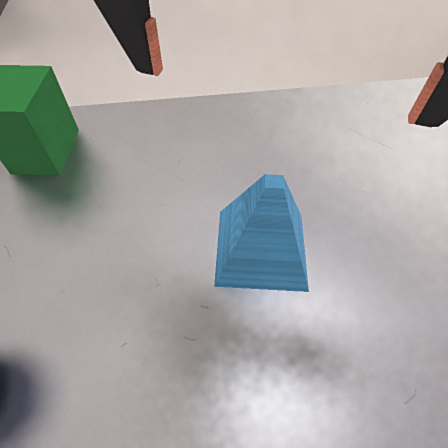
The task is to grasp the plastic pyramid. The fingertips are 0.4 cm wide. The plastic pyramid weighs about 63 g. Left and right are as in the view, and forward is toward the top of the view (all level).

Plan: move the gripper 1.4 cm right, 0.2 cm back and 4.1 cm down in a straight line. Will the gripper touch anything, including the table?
No
